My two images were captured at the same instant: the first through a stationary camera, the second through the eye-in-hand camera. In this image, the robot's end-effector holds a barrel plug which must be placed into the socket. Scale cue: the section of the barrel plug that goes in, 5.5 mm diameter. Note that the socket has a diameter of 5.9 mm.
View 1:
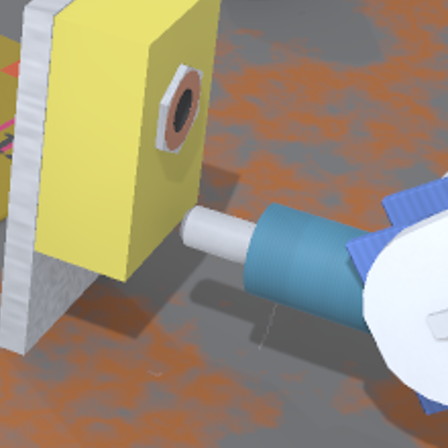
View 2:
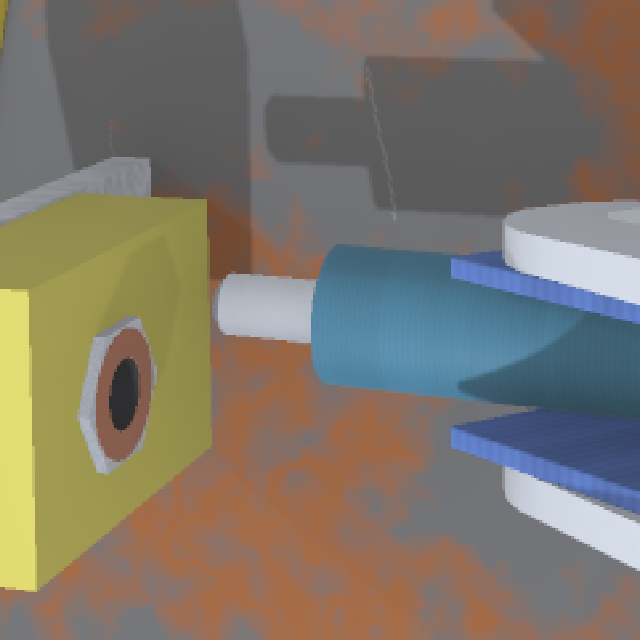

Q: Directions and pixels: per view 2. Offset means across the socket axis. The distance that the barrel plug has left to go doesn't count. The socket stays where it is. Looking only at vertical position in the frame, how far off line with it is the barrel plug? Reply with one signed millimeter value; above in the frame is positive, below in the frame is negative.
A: +8.4 mm

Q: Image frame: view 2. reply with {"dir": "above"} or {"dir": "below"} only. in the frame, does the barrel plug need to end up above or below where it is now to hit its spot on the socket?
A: {"dir": "below"}

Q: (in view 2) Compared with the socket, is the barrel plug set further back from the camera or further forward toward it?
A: Further back

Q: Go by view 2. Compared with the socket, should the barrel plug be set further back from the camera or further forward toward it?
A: Further forward

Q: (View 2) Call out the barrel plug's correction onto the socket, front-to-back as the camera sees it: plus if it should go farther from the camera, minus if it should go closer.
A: -16.5 mm
